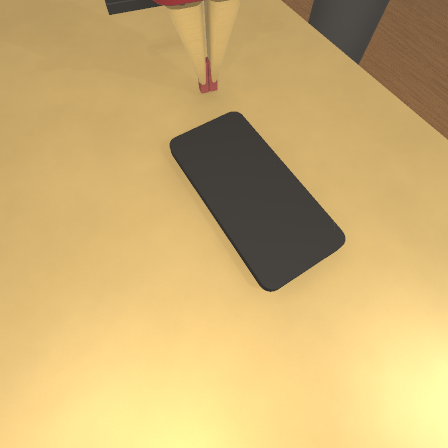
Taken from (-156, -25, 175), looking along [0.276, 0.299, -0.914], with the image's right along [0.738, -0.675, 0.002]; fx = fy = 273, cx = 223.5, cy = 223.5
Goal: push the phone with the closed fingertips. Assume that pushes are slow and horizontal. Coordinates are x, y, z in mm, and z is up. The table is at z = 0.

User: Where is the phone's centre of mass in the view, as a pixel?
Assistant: (249, 189)
